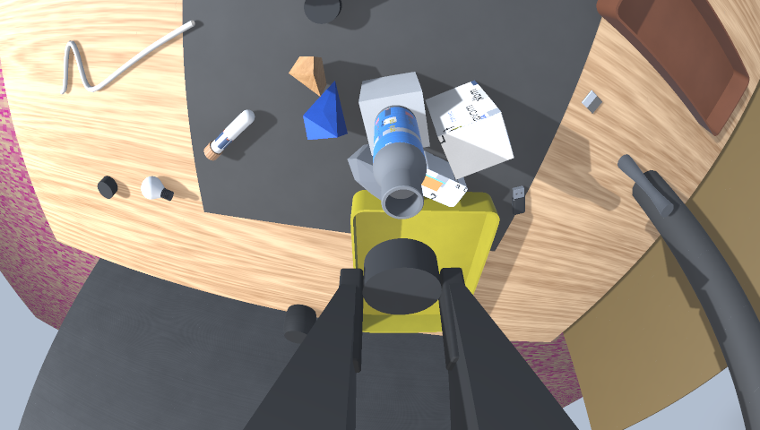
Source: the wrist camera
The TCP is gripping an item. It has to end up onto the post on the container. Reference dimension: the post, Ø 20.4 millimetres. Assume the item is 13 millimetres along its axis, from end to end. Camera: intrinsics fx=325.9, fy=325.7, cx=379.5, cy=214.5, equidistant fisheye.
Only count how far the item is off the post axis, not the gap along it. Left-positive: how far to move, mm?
-2.6 mm
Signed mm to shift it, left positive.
-2.6 mm
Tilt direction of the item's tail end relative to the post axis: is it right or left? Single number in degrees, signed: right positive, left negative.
0
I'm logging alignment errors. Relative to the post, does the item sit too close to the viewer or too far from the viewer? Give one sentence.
It sits too close to the viewer.
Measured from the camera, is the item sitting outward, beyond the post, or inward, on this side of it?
Inward
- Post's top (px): (402, 203)
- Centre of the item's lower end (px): (400, 264)
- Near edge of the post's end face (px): (401, 186)
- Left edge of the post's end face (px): (382, 205)
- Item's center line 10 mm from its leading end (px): (401, 285)
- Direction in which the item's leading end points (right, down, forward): [0.00, -0.63, 0.77]
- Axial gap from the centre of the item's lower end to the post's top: 43.9 mm
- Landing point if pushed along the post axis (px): (396, 192)
